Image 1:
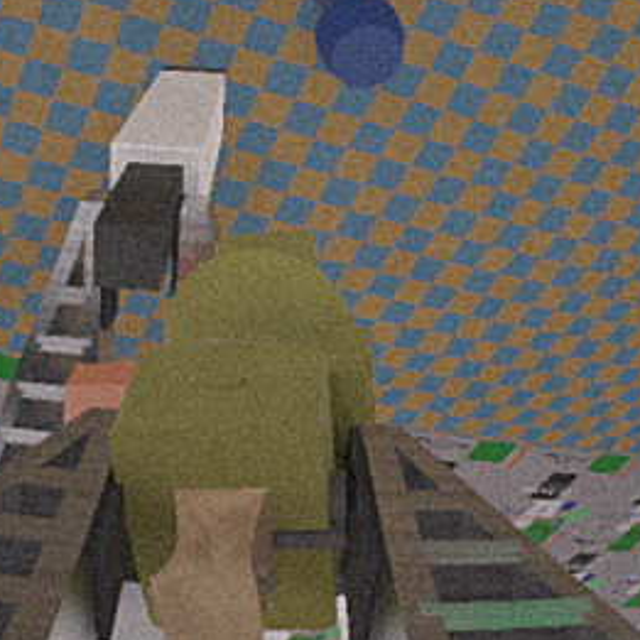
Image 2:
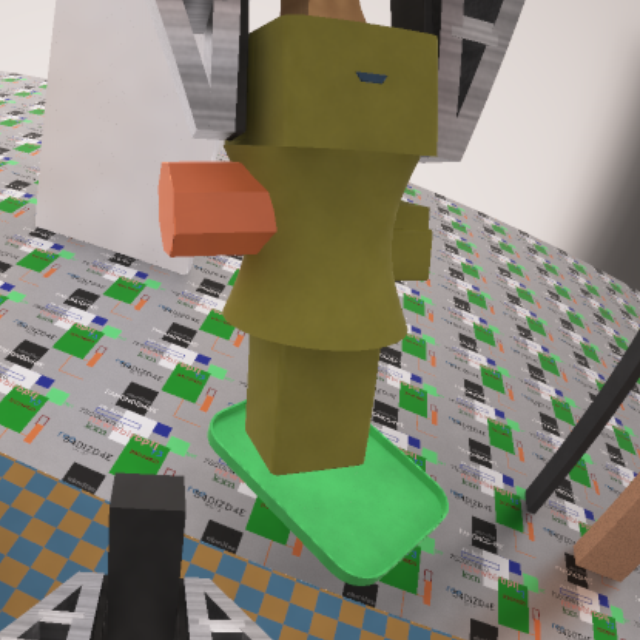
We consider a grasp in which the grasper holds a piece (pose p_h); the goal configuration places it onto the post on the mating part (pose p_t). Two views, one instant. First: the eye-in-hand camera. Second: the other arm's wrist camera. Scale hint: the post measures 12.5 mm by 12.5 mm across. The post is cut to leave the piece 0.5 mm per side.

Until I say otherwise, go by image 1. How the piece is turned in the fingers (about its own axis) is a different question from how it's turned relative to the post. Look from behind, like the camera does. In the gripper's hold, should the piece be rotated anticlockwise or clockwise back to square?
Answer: It should be rotated clockwise by 9 degrees.
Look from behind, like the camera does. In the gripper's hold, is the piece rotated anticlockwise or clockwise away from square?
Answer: It's rotated anticlockwise by 9 degrees.
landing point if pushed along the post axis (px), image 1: [272, 258]
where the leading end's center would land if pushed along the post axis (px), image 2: [295, 491]
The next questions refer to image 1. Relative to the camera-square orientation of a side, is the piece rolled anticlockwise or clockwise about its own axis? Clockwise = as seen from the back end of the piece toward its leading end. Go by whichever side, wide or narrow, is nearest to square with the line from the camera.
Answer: anticlockwise
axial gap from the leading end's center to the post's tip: 0.87 cm
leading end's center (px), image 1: [271, 276]
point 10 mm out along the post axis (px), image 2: [151, 437]
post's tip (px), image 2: [148, 490]
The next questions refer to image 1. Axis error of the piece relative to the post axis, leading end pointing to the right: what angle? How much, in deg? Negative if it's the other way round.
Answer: 3
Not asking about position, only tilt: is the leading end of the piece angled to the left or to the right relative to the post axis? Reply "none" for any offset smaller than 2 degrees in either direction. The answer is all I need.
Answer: right
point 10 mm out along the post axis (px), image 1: [118, 278]
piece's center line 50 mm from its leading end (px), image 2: [320, 142]
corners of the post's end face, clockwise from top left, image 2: [115, 472], [184, 475], [186, 511], [109, 507]
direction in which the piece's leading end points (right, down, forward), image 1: [0.10, -0.28, 0.95]
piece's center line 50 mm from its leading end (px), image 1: [242, 456]
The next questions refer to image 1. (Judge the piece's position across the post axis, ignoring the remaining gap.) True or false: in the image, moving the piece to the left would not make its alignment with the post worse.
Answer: True
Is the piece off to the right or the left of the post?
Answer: It's off to the right.
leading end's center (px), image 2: [302, 446]
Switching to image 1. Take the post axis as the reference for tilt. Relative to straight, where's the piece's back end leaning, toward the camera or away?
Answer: It's leaning away from the camera.
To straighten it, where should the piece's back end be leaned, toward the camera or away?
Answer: It should be leaned toward the camera.
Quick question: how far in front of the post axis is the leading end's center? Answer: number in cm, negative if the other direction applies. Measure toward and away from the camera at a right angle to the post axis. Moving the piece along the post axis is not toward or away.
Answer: 0.59
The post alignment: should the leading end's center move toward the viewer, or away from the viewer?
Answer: away
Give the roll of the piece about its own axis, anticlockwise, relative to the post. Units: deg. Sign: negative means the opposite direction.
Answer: 9
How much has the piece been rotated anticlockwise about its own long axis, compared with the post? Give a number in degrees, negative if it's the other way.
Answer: 9
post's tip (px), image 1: [127, 257]
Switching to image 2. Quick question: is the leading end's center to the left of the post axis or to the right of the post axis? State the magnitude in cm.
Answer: right, 2.55 cm
